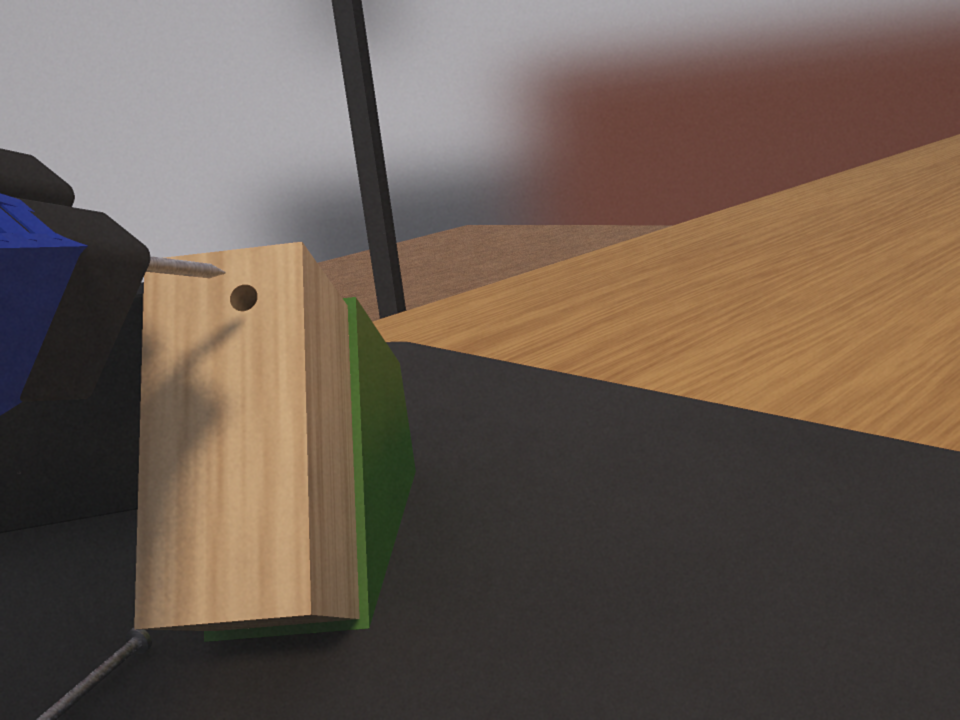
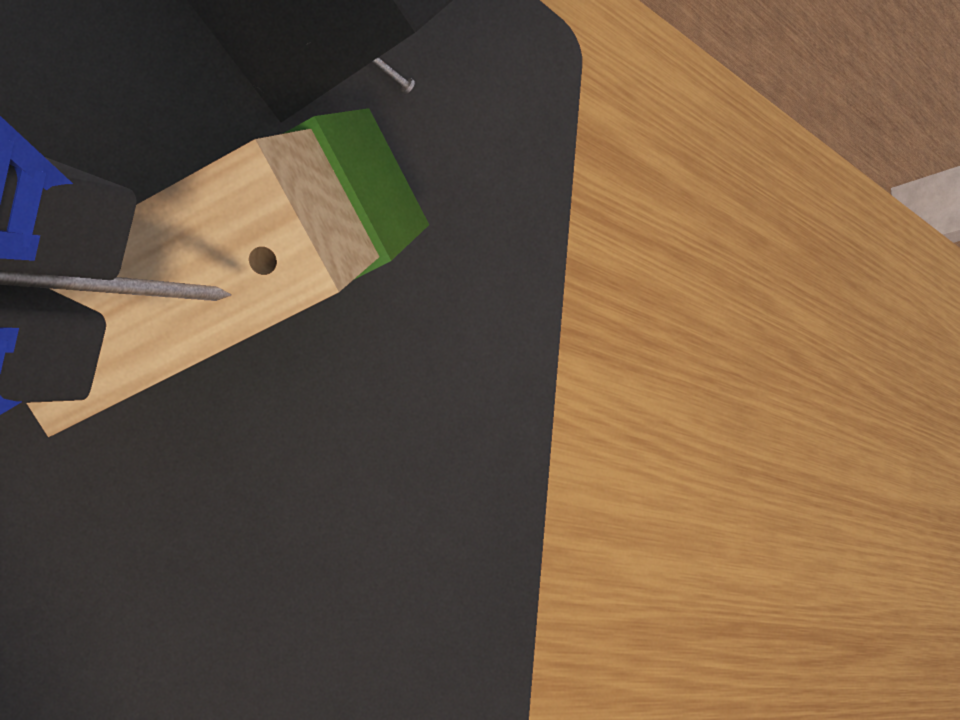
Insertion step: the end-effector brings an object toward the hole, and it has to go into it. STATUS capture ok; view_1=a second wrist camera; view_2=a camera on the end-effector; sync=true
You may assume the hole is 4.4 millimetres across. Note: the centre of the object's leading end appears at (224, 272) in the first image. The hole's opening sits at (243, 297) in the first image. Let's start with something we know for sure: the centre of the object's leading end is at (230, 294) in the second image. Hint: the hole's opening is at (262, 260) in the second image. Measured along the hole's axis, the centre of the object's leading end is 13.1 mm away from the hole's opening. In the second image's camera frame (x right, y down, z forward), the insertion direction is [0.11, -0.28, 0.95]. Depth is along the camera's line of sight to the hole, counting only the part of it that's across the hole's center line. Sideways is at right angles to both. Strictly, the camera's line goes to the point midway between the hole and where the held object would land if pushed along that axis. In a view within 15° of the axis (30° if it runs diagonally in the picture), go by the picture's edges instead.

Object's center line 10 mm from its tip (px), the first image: (170, 266)
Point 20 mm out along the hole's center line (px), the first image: (191, 245)
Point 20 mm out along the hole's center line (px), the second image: (212, 289)
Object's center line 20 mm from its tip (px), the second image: (113, 284)
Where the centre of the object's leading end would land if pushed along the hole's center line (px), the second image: (261, 275)
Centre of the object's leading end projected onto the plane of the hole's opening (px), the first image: (256, 304)

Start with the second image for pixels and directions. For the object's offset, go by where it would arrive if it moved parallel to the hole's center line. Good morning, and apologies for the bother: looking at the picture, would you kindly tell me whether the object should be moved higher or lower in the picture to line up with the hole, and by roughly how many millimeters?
Higher, by 1.9 mm

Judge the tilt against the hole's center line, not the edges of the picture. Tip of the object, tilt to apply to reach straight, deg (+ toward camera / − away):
-13°

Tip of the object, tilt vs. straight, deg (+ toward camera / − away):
13°

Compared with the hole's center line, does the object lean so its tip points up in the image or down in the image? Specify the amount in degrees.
24 degrees down

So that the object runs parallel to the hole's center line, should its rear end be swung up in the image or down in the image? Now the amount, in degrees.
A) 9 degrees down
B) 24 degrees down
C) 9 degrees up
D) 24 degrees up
B

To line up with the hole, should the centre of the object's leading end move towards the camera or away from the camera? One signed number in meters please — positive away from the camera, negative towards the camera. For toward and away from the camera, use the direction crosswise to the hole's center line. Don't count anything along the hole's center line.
-0.0014

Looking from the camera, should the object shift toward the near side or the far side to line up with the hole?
Near side
